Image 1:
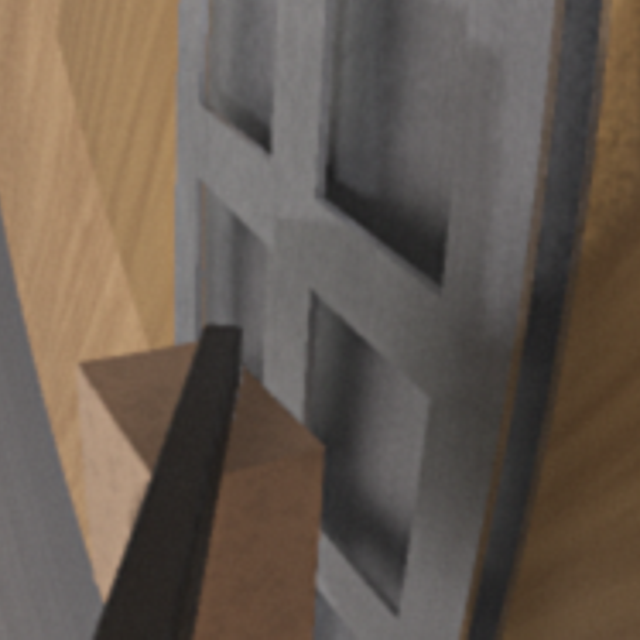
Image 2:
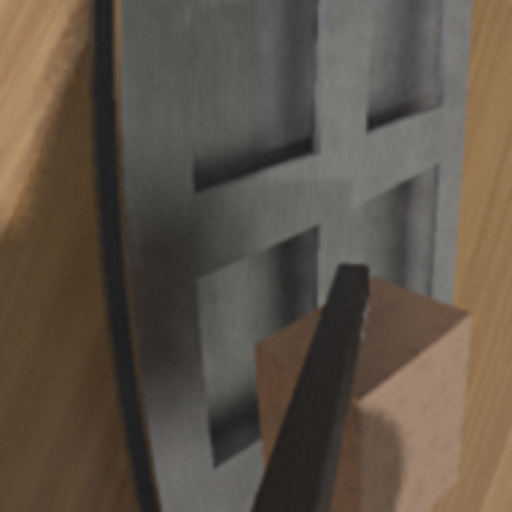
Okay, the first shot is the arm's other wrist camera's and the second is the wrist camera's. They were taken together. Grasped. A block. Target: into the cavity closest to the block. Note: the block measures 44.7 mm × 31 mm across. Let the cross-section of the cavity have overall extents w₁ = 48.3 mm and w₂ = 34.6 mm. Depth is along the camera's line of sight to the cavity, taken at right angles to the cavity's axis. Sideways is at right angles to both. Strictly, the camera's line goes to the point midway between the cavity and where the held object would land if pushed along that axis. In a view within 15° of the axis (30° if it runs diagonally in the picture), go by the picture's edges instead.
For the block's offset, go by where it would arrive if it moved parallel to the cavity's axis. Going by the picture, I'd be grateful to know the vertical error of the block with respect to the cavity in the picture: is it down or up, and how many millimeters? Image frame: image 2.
Down, 4.6 mm
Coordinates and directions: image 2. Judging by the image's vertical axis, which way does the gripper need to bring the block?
Up
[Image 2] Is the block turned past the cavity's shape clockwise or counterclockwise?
counterclockwise
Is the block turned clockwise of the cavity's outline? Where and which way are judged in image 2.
No.
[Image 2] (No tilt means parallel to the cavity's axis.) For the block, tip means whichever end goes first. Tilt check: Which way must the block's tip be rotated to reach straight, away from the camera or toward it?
The tip must be rotated 2° toward the camera.
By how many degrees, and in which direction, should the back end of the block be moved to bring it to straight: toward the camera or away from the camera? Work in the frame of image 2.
2°, away from the camera
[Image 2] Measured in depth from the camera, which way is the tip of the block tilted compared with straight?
Away from the camera
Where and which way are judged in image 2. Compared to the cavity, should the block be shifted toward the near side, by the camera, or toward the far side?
Toward the far side, 3.4 mm.
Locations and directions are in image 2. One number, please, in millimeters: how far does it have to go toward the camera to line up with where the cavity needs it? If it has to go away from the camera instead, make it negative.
-3.4 mm
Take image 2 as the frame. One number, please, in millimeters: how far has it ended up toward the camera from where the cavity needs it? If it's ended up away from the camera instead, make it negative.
+3.4 mm
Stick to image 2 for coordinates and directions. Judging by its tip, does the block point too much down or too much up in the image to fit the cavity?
up
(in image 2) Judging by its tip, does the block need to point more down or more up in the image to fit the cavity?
down
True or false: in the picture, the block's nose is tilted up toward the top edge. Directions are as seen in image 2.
True
